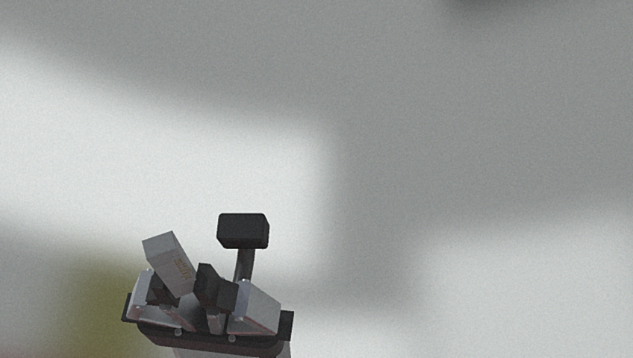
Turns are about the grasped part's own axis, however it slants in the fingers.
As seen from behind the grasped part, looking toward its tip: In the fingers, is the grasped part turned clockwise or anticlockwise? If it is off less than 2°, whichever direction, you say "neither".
clockwise
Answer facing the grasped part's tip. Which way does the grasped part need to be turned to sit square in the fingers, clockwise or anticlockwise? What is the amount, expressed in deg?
27° clockwise
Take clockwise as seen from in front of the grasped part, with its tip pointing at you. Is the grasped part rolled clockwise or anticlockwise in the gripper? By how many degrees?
27° anticlockwise
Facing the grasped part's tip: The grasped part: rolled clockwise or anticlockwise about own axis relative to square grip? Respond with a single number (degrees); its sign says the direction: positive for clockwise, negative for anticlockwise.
-27
